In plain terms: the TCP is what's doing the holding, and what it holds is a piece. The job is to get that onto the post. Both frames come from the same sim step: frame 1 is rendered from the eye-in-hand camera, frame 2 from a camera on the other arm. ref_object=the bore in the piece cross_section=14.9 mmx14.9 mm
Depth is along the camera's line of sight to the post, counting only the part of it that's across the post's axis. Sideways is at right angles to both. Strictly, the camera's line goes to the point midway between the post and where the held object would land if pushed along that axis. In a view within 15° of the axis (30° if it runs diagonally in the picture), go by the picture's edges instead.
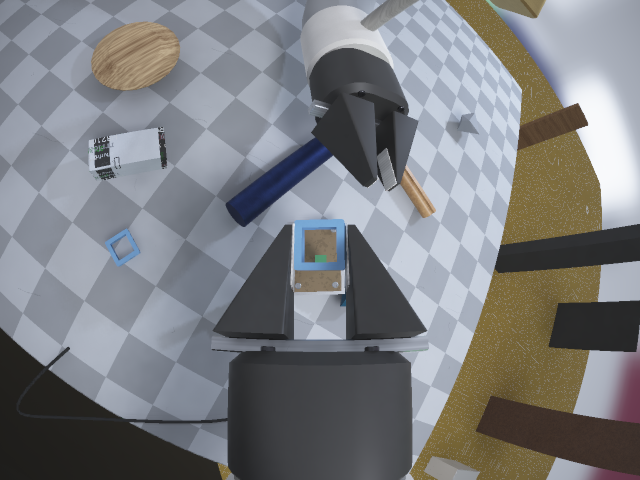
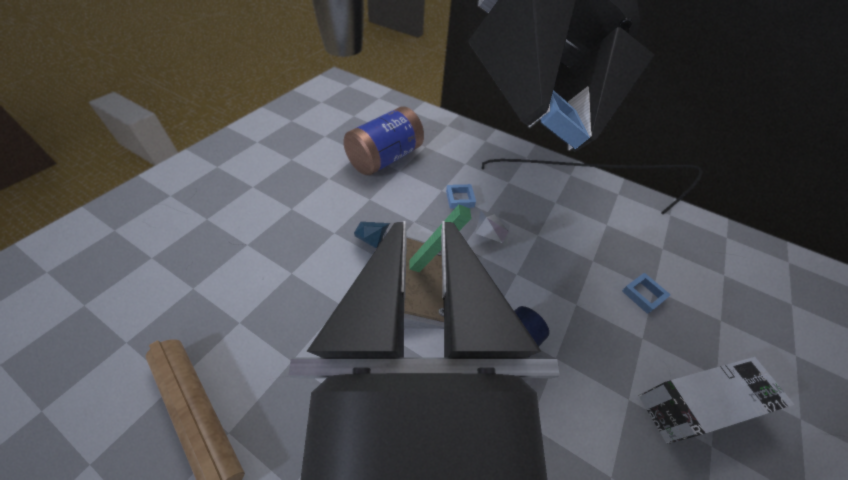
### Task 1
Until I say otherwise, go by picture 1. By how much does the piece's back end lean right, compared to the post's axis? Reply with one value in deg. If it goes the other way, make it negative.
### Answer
-6.7
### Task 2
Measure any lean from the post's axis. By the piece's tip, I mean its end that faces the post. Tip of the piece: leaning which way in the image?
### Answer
Right
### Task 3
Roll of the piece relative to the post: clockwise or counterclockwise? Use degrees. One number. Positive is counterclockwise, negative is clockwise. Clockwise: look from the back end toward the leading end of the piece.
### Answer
-1.6
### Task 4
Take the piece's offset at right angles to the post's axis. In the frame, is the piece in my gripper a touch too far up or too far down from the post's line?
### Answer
up
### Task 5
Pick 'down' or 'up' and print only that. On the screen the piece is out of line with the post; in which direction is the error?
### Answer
up
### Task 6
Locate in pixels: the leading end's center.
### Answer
(320, 246)
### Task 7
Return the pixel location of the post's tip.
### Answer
(320, 260)
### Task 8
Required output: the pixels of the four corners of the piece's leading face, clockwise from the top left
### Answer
(297, 222), (344, 221), (345, 270), (296, 270)
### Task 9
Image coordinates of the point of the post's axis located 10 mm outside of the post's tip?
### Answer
(320, 259)
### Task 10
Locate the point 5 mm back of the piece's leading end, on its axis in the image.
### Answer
(319, 245)
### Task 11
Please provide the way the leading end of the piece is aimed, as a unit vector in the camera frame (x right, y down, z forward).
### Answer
[0.12, 0.12, 0.99]
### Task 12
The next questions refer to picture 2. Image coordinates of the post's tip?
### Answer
(465, 211)
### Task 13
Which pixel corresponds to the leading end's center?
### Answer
(553, 122)
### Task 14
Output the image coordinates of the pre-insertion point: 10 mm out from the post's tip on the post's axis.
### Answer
(475, 200)
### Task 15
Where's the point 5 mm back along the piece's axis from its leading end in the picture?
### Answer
(562, 113)
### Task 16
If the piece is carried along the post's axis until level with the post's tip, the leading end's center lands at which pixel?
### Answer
(465, 215)
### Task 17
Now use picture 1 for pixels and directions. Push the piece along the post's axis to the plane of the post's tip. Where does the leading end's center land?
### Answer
(320, 256)
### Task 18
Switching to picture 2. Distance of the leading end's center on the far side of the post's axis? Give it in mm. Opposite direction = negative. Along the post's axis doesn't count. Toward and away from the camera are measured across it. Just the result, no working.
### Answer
-2.6
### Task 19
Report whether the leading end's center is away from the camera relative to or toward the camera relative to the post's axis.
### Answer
toward
